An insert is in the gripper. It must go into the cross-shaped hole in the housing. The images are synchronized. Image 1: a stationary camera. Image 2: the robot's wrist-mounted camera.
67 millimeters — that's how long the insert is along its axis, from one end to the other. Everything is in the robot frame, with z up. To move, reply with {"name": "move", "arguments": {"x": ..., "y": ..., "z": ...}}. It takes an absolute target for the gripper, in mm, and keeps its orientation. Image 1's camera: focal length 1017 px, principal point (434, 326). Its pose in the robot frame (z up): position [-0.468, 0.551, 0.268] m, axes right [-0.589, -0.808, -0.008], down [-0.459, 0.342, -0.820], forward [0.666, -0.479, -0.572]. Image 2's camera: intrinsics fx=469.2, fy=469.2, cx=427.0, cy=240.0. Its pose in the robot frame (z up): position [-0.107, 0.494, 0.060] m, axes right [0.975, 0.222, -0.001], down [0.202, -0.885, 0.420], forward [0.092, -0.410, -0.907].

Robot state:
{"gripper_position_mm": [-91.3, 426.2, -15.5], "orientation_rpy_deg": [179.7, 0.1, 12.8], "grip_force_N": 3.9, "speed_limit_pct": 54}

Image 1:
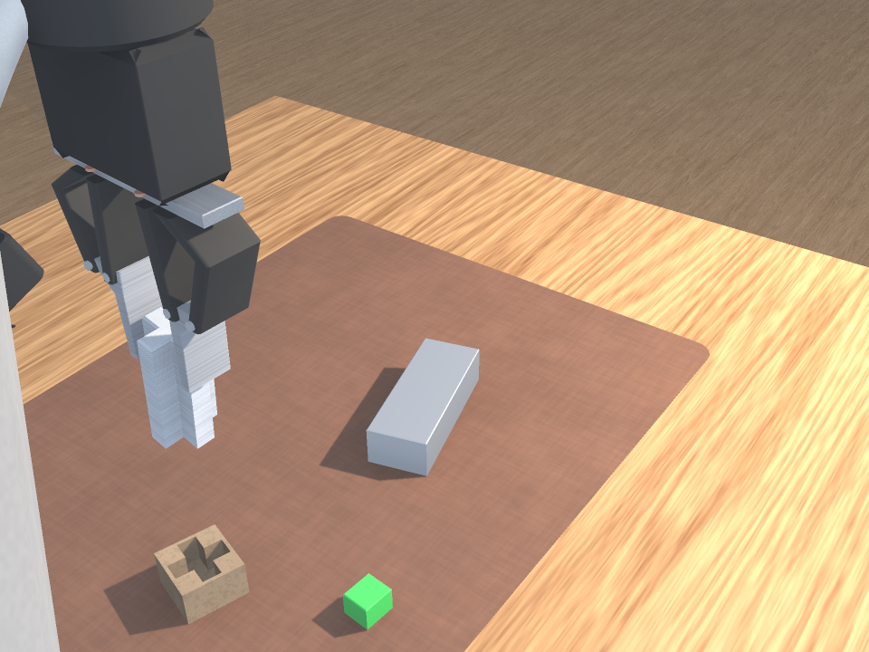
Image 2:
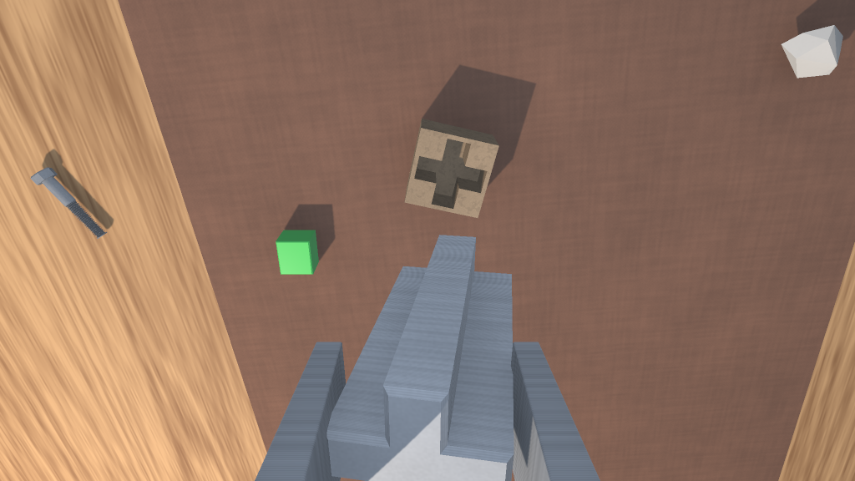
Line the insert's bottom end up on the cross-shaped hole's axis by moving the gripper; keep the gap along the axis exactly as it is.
{"name": "move", "arguments": {"x": -90.6, "y": 432.5, "z": -15.5}}

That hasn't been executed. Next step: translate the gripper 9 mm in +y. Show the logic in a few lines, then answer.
Now at [-91.3, 426.2, -15.5]
Move by [0.0, 9.0, 0.0]
x: -91.3 + 0.0 = -91.3
y: 426.2 + 9.0 = 435.2
z: -15.5 + 0.0 = -15.5
Final answer: {"name": "move", "arguments": {"x": -91.3, "y": 435.2, "z": -15.5}}

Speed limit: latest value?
54%
